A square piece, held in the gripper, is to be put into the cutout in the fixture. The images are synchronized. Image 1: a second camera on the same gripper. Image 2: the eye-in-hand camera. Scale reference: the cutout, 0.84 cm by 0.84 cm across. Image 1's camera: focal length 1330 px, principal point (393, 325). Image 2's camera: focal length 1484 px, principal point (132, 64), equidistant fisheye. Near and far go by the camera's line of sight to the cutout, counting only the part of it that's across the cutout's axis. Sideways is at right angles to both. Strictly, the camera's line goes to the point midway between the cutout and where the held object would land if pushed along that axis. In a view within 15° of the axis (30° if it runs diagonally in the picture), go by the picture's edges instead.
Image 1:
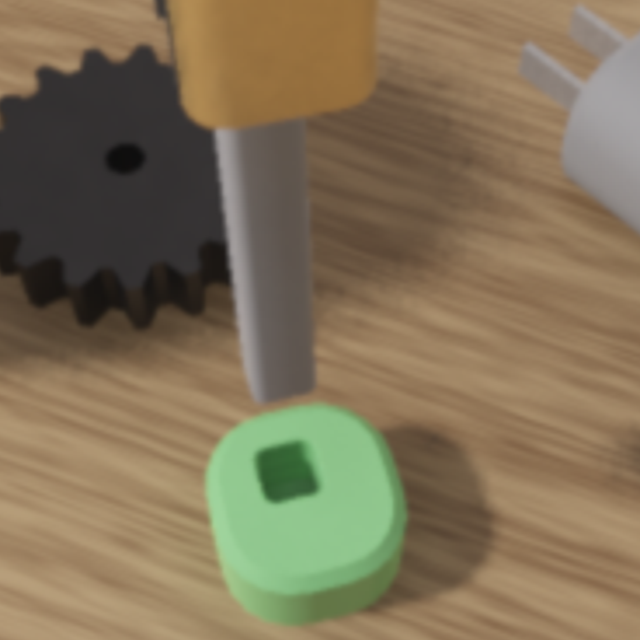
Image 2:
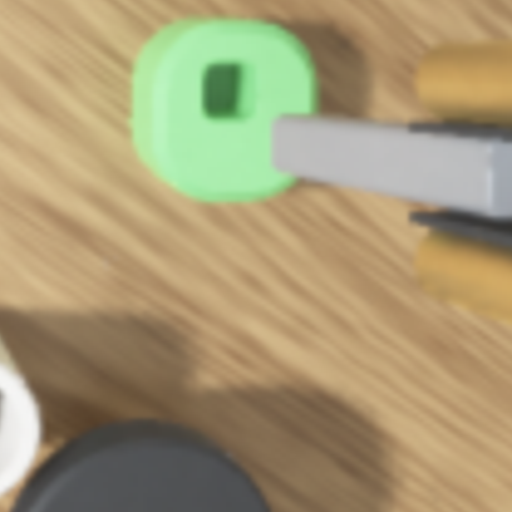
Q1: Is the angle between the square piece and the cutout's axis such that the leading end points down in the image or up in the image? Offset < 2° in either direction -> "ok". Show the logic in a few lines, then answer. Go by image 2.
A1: Leading end at (297, 143)
50 mm back along its center line: (479, 170)
If it were straight, that would be at (478, 216)
The difference has a component of 44.0 px up in the image
At about 10.62 px/mm, that's 44.0 / 10.62 = 4.1 mm
Its rear end leans asin(4.1 / 50) = 5° that way, so its leading end points down in the image
So: Down
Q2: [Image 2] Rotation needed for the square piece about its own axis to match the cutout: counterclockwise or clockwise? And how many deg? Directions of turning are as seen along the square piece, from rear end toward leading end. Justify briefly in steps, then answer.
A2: Across its leading end, its midline runs from (297, 172) to (298, 114)
Matched to the cutout, that would run from (297, 172) to (298, 114)
So it's rolled about 0°
So: 0°
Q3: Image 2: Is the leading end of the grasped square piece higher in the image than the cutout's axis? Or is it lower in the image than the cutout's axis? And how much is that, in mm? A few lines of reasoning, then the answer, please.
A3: Leading end at (297, 143), cutout at (230, 91)
Gap along the axis ≈ 32.2 mm
Pushed straight in, it lands at (222, 112)
Its miss has a component of 23.1 px down in the image
Scale that way ≈ 6.84 px/mm
Offset = 23.1 / 6.84 = 3.4 mm
So: Lower, 3.4 mm
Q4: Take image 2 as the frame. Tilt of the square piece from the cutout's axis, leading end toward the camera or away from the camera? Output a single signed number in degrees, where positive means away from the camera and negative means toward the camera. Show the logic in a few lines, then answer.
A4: If it were straight, the square piece would be seen about 22° from end-on
It's seen about 20° from end-on
Its rear end leans 22 - 20 = 2° toward the camera, so its leading end points away from the camera
So: 2
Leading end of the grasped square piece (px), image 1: (279, 373)
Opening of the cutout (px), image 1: (289, 470)
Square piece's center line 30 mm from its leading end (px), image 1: (265, 193)
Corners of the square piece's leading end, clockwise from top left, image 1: (240, 354), (303, 340), (319, 392), (255, 407)
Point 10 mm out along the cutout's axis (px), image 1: (287, 436)
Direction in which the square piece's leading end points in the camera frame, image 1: [-0.02, 0.60, 0.80]
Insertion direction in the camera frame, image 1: [-0.05, 0.53, 0.85]
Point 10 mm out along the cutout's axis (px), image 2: (252, 99)
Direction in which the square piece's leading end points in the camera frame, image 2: [-0.24, 0.00, 0.97]
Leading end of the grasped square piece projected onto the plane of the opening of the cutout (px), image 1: (285, 493)
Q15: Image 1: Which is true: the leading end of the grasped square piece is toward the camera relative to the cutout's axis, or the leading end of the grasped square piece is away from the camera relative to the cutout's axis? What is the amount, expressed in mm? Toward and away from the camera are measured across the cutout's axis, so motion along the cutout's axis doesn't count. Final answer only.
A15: Toward, 3.3 mm
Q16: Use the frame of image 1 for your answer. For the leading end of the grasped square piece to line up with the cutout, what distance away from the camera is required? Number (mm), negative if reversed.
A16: 3.3
